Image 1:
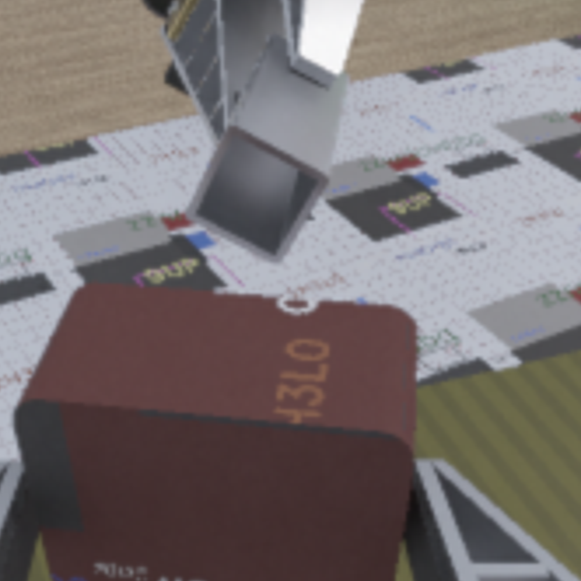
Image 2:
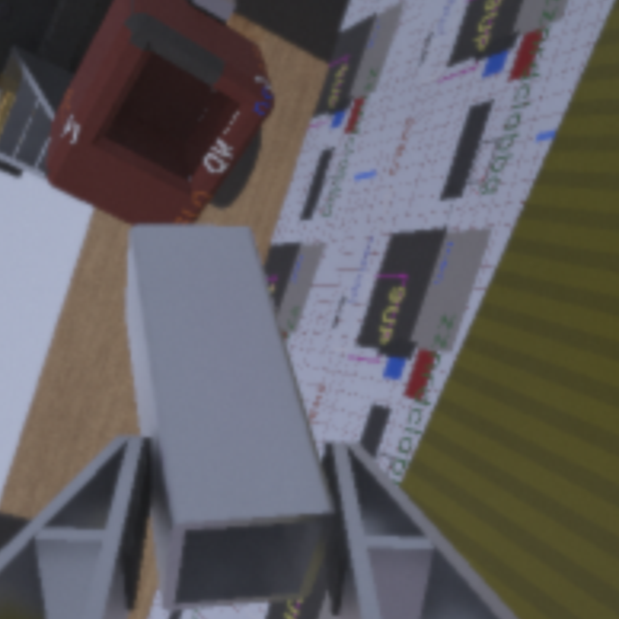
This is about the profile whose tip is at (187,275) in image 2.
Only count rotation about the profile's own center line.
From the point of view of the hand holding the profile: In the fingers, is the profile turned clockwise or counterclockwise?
clockwise
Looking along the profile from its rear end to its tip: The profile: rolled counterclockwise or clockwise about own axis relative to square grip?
clockwise
